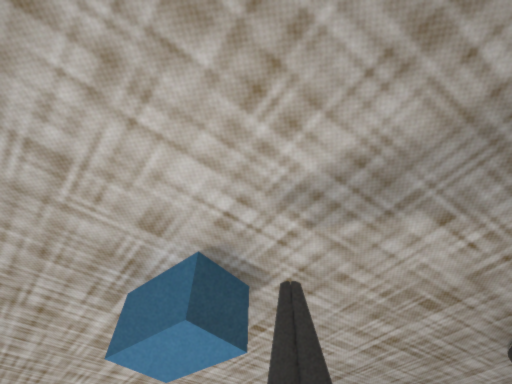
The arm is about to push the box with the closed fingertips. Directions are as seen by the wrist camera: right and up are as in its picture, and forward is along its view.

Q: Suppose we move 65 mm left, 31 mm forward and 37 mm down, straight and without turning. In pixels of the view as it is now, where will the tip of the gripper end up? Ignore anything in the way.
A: [159, 338]

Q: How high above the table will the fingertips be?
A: 32 mm

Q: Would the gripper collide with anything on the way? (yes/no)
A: yes

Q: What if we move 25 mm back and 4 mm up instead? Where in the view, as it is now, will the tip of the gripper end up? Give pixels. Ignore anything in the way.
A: [297, 296]
